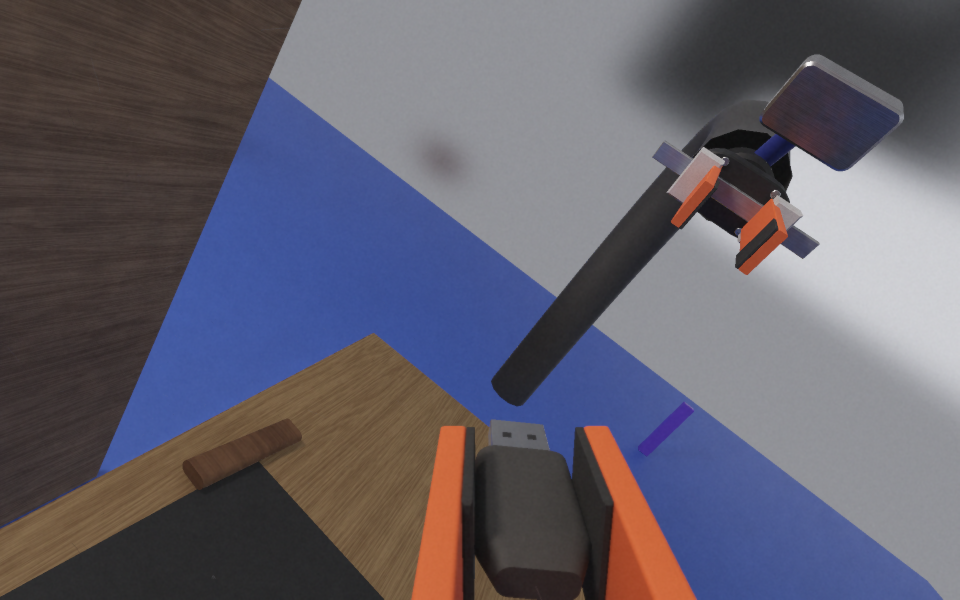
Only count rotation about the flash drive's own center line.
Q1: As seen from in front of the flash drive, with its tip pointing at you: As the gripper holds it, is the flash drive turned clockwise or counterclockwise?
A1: counterclockwise

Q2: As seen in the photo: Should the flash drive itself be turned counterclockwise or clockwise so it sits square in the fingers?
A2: counterclockwise

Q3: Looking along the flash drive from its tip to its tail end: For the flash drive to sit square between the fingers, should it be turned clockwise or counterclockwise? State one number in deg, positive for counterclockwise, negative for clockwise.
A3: -7
